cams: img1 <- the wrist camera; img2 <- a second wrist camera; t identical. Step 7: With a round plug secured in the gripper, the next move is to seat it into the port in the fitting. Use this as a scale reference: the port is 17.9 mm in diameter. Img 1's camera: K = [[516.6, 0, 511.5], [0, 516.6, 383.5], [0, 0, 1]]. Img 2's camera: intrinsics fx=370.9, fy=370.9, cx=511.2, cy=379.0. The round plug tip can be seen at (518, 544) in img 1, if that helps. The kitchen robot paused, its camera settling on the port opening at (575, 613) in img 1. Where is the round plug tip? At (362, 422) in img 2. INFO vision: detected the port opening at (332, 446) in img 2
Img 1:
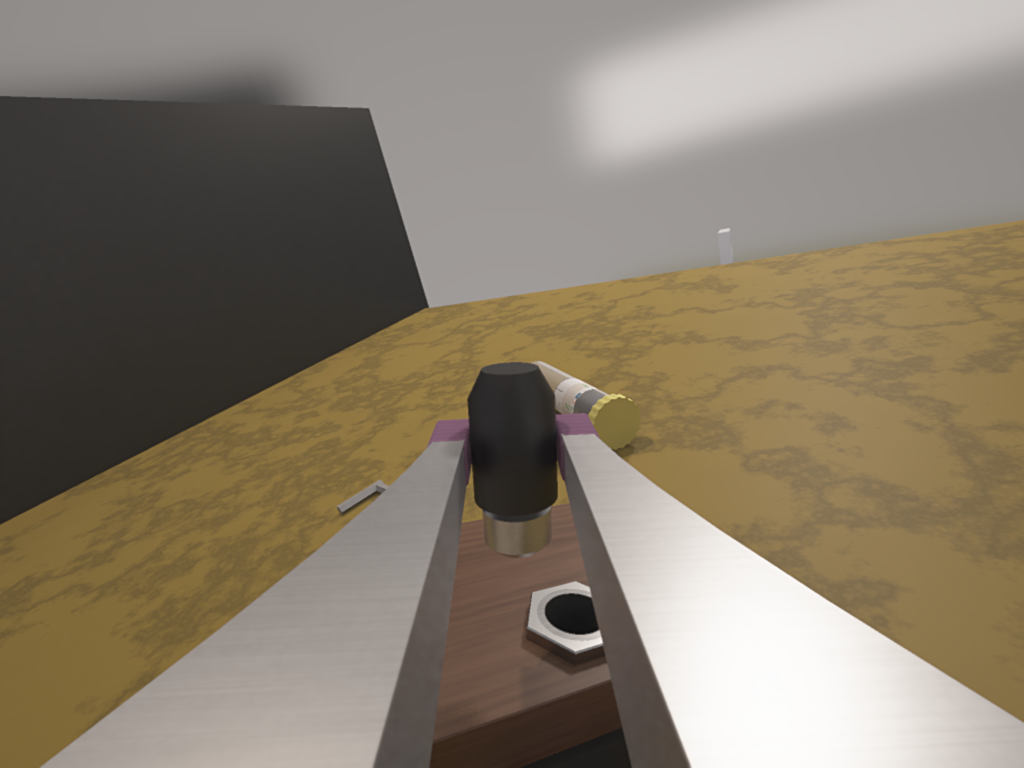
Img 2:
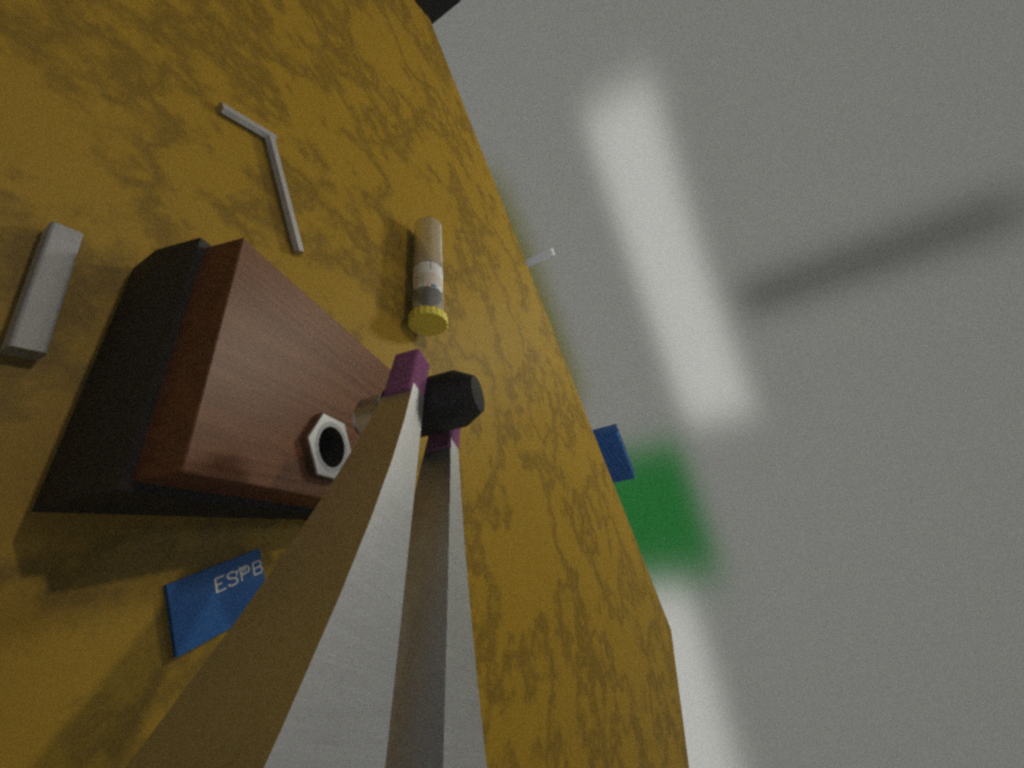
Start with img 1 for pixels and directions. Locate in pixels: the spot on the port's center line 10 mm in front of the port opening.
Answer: (577, 582)

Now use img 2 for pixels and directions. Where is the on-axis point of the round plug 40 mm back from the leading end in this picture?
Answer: (459, 398)

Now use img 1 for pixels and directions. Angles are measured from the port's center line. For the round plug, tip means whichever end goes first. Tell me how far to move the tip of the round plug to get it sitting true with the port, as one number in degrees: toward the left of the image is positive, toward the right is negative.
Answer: 3.9°

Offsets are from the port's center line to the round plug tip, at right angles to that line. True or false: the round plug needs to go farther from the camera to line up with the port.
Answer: True

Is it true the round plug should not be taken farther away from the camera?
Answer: No

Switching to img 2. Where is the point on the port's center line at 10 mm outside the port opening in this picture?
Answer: (353, 442)

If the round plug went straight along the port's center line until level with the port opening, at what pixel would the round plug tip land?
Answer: (303, 434)

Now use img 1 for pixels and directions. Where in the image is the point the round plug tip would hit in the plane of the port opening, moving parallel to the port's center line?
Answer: (516, 628)

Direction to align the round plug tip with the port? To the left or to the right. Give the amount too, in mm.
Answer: Right, 16.3 mm

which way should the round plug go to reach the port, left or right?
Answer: right

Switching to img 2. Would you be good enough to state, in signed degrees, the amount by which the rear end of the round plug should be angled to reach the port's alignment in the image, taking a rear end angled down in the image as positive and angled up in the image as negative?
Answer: +2.7°

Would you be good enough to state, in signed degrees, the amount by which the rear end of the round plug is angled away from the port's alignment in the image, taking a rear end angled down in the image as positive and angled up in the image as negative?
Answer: -2.7°
